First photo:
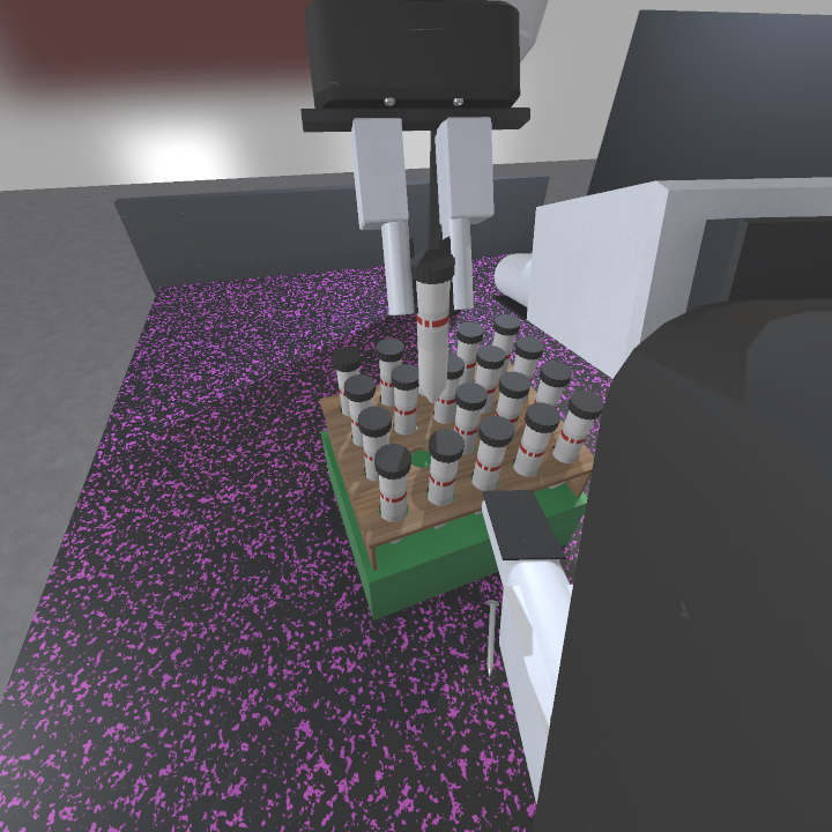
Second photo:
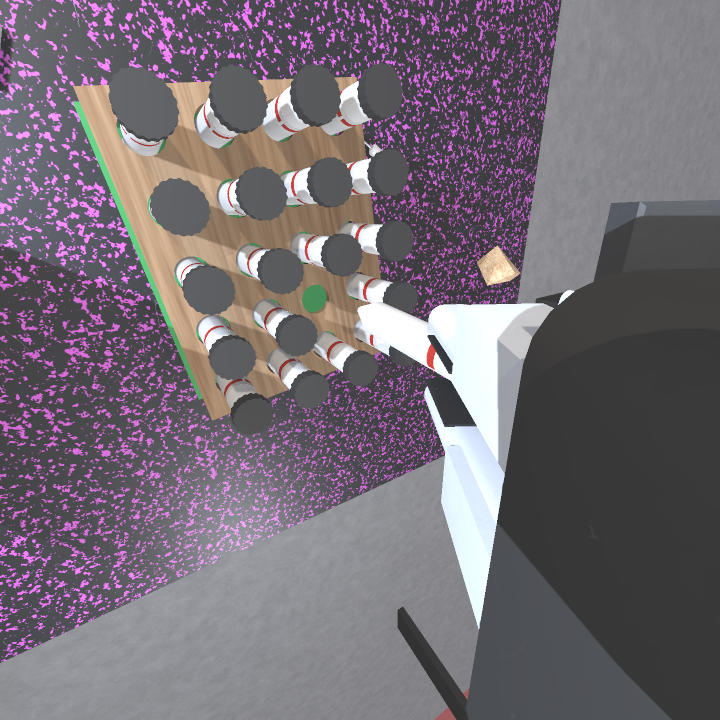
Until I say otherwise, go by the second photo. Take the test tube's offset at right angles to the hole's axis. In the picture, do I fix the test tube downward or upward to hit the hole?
Fix it downward in the picture.
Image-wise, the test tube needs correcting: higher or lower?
Lower
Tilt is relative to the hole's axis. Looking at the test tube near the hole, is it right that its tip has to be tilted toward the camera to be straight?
No
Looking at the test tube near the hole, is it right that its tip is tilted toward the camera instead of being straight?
Yes
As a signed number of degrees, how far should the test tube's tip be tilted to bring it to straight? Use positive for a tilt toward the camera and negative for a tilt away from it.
-3°
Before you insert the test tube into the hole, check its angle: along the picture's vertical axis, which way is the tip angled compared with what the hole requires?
Up
